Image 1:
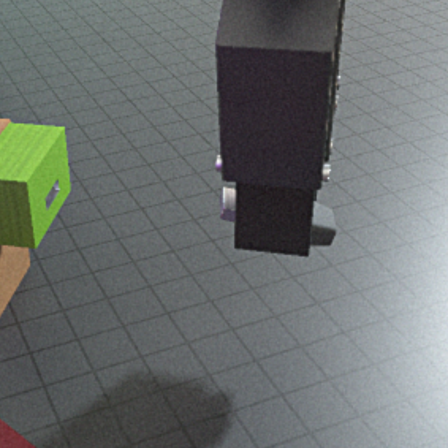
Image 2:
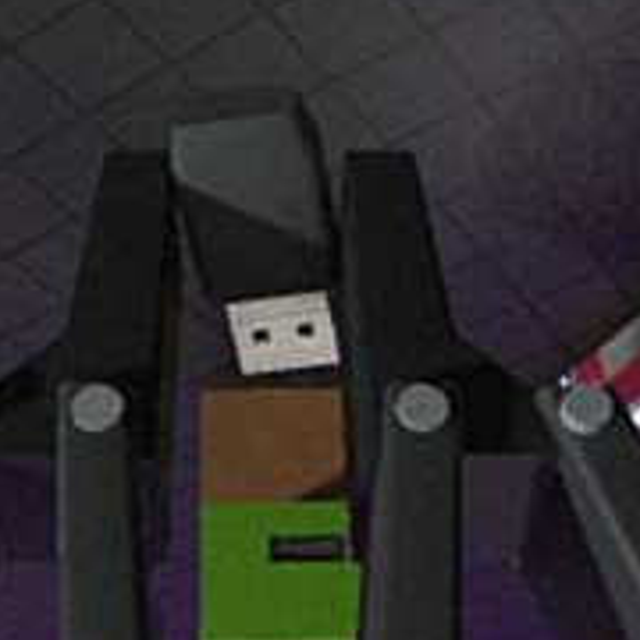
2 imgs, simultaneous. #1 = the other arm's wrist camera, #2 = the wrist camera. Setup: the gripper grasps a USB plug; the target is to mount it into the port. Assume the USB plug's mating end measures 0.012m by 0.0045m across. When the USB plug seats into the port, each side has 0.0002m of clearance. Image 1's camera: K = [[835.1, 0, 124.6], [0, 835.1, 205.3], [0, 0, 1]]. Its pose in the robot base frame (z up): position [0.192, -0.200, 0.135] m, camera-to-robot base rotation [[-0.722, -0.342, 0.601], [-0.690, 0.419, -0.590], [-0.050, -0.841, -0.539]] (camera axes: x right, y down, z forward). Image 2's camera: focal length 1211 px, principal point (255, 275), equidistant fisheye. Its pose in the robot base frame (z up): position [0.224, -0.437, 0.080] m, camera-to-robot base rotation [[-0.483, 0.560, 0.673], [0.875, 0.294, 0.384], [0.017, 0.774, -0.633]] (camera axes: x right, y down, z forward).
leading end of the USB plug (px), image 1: (221, 202)
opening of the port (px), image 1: (52, 194)
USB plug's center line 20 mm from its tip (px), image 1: (283, 216)
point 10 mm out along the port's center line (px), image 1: (82, 197)
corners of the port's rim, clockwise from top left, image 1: (57, 178), (59, 191), (46, 211), (45, 198)
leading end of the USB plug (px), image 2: (291, 357)
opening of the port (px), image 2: (307, 548)
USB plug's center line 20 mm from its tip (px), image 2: (261, 221)
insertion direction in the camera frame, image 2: [0.00, 0.63, 0.77]
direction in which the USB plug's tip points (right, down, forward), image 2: [0.19, 0.80, 0.57]
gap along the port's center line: 54.0 mm
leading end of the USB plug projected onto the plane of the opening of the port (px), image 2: (282, 552)
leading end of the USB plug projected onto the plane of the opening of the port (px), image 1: (56, 186)
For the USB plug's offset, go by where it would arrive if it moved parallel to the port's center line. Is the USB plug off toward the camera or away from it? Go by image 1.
away
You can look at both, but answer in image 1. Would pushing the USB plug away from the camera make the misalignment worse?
Yes
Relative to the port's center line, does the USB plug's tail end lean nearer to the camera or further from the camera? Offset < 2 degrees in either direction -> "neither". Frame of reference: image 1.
further
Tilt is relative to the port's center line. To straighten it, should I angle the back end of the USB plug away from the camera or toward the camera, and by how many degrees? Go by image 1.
Toward the camera, 17 degrees
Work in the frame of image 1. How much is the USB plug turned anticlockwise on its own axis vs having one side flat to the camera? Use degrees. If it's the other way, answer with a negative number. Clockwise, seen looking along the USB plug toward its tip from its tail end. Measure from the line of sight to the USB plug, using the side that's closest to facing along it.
32
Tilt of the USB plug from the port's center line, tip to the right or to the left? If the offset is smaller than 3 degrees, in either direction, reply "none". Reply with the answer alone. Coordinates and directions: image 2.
right
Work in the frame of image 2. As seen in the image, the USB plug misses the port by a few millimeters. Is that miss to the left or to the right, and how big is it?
To the left, 3.8 mm
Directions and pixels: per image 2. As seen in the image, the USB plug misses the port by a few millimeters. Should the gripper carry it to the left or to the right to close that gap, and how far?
To the right, 3.8 mm
